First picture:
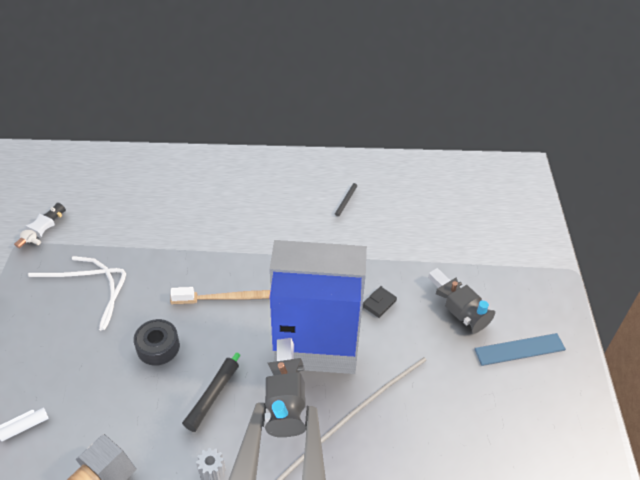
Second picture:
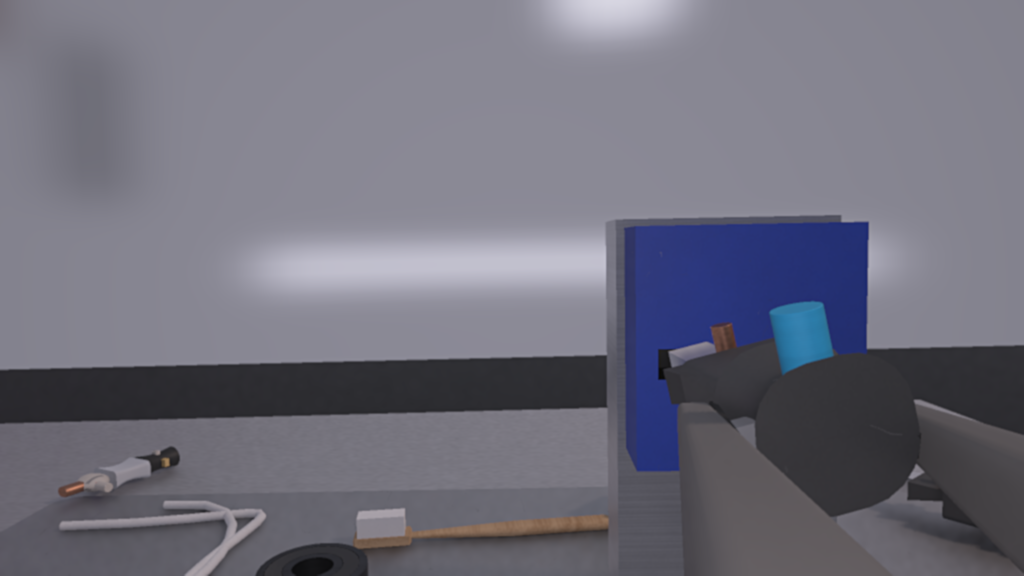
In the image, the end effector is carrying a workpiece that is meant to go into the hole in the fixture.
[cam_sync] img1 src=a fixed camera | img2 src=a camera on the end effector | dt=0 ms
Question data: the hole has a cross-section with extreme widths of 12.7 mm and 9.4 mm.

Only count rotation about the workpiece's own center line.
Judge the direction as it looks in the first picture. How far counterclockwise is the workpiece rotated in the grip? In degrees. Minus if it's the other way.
13

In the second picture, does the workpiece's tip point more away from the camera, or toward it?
away

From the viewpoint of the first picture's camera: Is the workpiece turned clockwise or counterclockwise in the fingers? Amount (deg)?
counterclockwise, 13°
